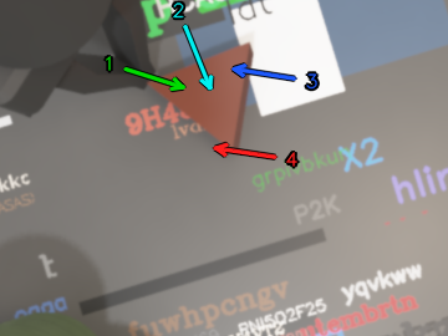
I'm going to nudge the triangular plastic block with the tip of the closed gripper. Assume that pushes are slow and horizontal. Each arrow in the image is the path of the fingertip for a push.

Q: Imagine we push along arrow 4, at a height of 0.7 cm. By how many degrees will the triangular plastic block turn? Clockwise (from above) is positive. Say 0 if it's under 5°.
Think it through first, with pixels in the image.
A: The push goes from (274, 156) to (215, 148).
In the image, it goes mostly left.
The center of mass is at (213, 96).
The push's line passes below the center of mass.
Pushing left, below the center of mass, turns it clockwise.
Answer: 31
